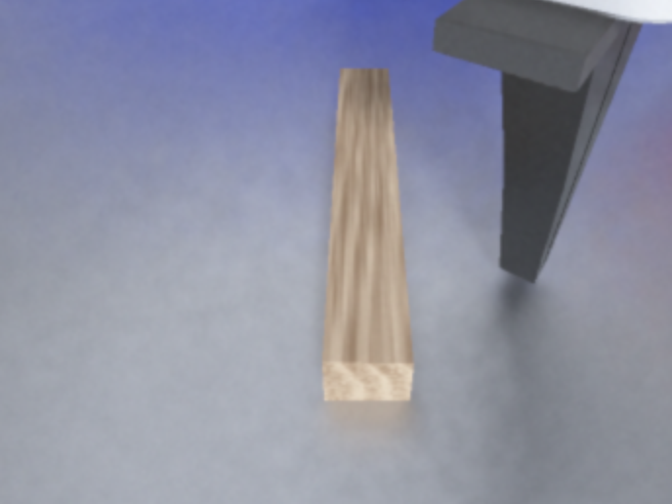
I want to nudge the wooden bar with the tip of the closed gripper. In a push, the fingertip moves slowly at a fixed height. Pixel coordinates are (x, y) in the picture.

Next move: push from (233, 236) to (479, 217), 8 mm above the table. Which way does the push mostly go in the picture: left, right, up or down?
right

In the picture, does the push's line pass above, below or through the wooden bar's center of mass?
Below it

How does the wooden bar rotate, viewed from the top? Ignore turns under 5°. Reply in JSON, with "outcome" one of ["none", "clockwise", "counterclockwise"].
{"outcome": "counterclockwise"}
